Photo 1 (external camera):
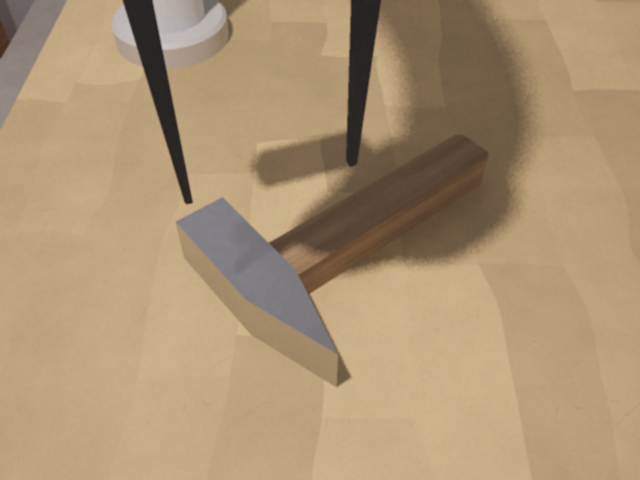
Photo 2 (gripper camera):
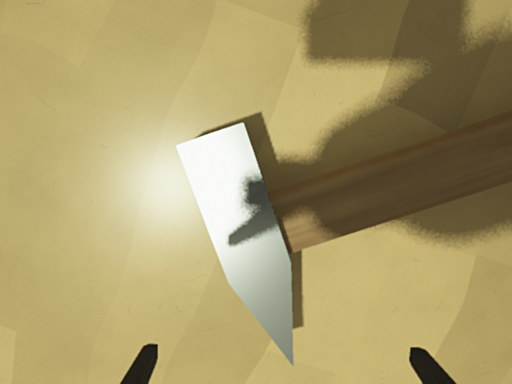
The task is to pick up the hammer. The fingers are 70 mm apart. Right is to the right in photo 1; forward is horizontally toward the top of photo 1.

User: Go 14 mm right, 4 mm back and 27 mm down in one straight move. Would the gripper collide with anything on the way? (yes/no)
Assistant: no
